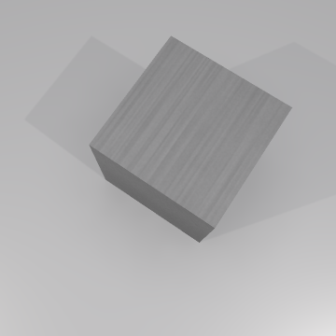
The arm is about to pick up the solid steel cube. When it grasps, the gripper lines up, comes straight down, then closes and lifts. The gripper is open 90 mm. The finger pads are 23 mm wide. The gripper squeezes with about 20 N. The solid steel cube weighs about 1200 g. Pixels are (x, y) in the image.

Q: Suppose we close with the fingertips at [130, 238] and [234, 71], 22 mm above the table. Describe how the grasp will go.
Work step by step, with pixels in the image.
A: Way in: clear.
The fingers overlap it by 32 mm from their tips.
Width at the pads: 54 mm
Once gripped, the pads press on it head-on.
Weight: about 1200 g
Center of mass: [186, 148], 1 mm horizontally from the middle of where it's gripped
The pads can hold that.
Answer: It's held firmly, and lifts cleanly.
